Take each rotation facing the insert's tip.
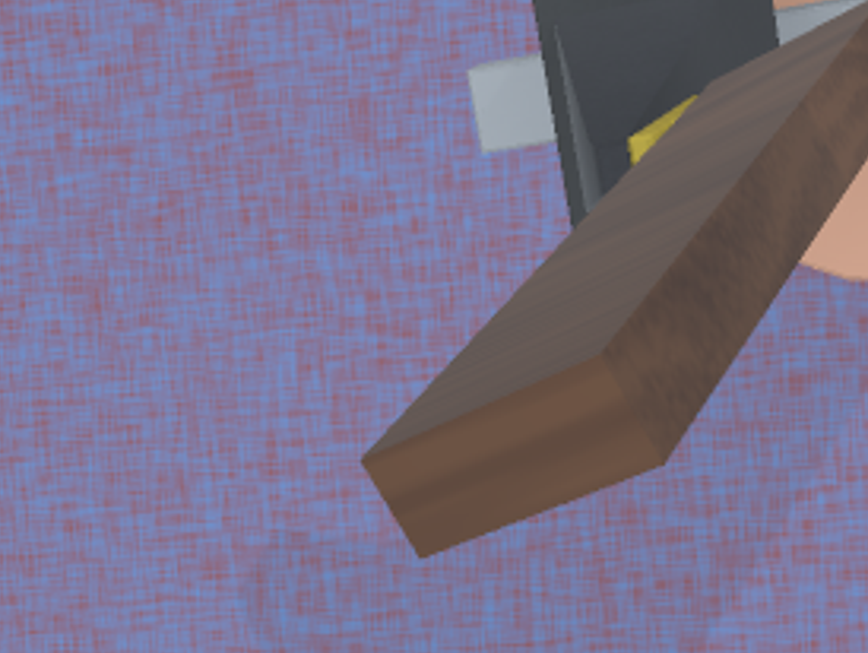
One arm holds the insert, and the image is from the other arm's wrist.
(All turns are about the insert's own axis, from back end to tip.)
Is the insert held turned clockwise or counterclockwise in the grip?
counterclockwise

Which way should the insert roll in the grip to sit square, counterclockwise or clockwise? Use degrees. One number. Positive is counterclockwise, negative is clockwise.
-18.5
